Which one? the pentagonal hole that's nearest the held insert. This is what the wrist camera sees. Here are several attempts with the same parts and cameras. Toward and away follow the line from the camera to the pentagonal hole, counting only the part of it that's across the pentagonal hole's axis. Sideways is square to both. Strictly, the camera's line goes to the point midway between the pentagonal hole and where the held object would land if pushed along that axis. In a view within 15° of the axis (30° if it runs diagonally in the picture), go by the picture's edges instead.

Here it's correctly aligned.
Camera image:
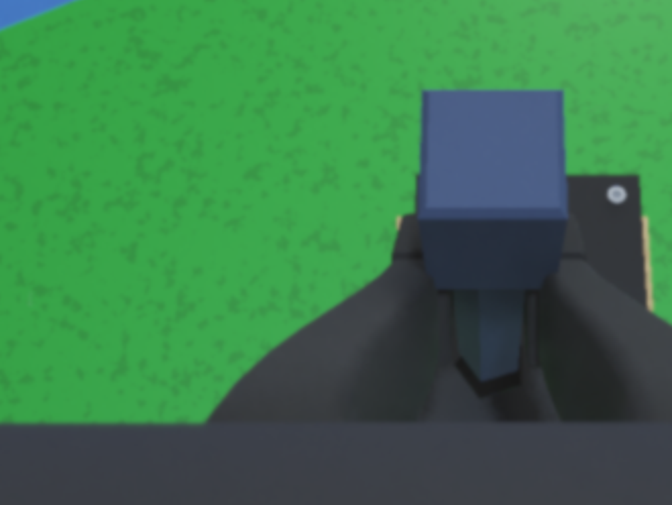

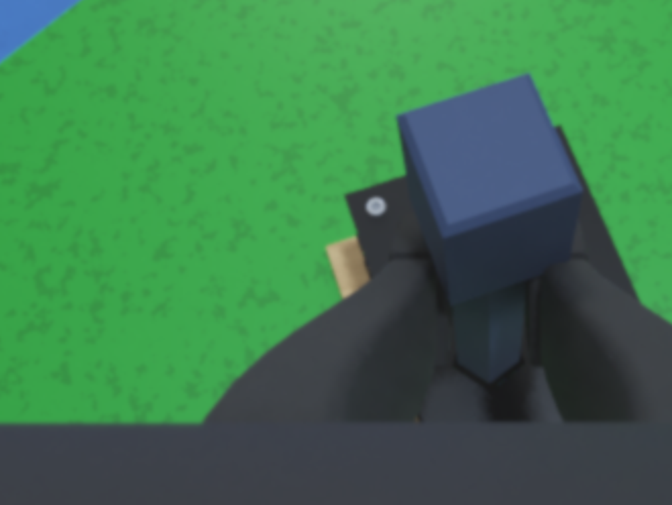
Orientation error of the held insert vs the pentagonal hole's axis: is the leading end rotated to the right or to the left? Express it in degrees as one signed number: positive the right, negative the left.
0
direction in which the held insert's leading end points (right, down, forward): [0.00, 0.36, 0.93]

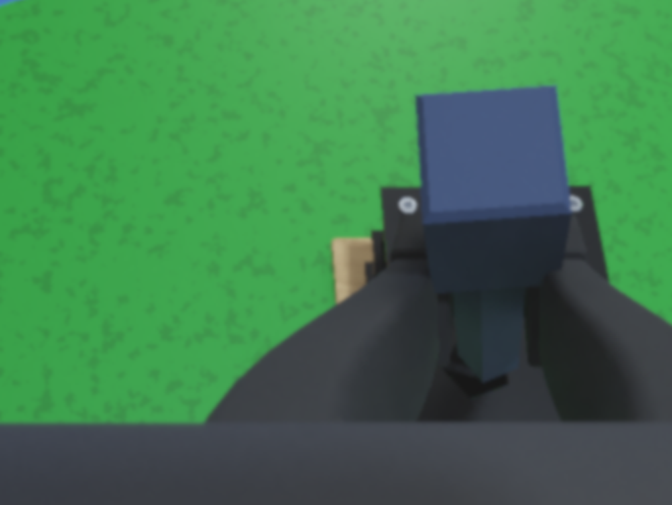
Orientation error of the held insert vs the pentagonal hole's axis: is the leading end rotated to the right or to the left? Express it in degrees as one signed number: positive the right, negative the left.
8
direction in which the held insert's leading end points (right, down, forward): [0.00, 0.36, 0.93]

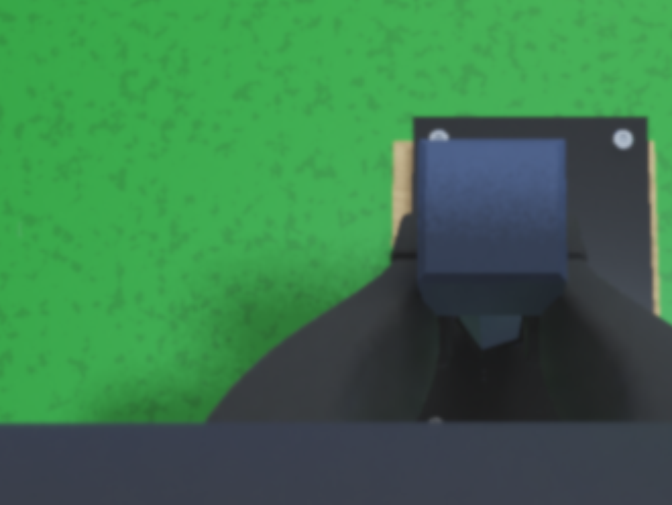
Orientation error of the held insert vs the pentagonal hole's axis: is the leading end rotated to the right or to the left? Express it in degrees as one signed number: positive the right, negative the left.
0
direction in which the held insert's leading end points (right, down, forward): [0.00, 0.20, 0.98]

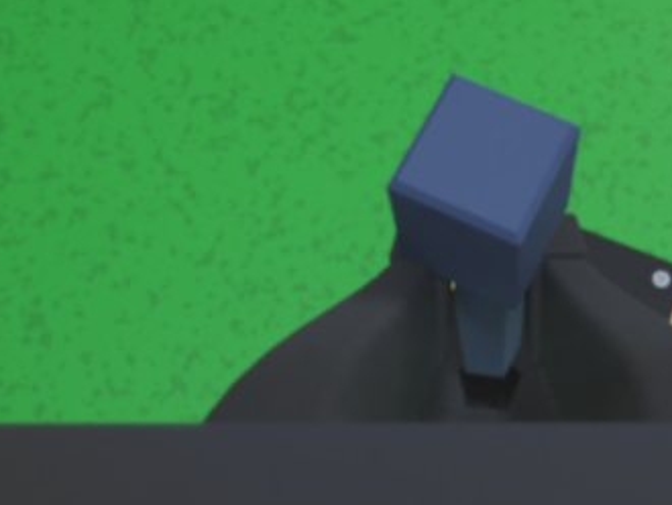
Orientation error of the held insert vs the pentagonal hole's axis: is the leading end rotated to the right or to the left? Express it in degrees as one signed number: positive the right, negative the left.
0
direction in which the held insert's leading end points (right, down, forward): [0.01, 0.35, 0.94]

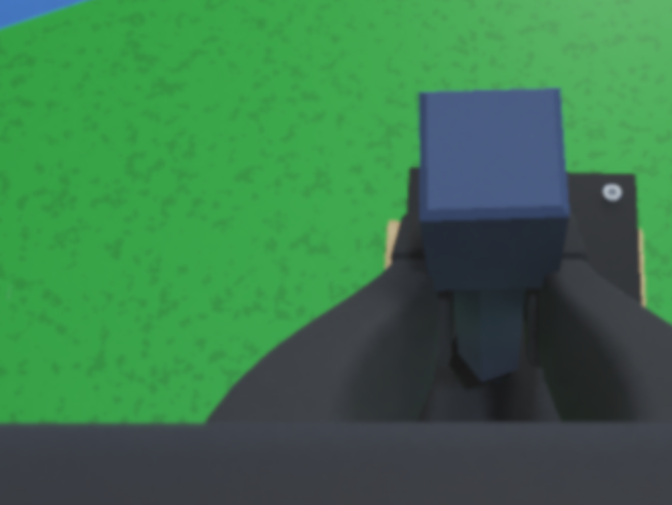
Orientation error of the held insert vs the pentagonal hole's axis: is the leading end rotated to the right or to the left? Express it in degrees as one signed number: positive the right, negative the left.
1
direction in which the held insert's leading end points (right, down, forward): [0.00, 0.36, 0.93]

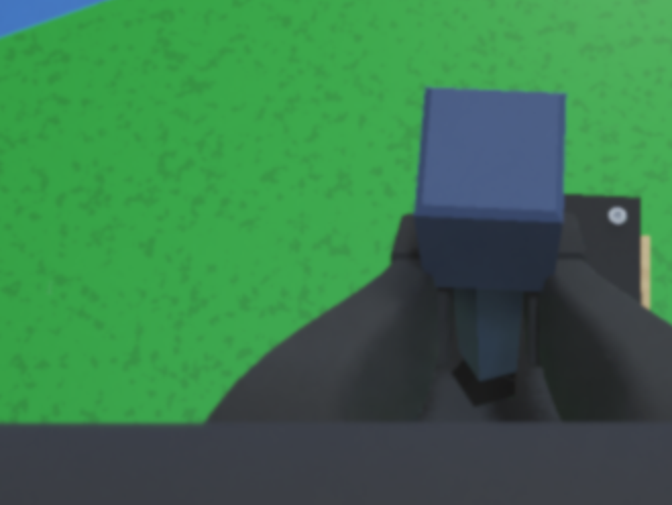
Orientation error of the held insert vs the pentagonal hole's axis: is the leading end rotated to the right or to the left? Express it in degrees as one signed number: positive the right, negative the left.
0
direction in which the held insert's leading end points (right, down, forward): [0.00, 0.36, 0.93]

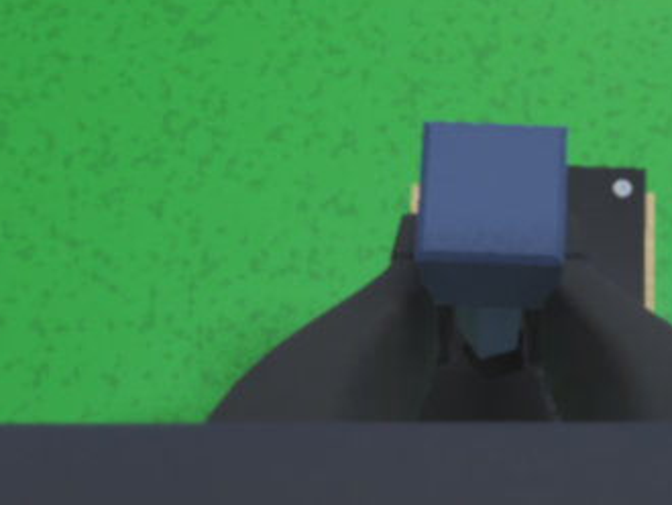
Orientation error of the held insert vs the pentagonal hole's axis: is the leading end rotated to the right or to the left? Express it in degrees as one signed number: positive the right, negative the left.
0
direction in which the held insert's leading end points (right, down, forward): [0.00, 0.25, 0.97]
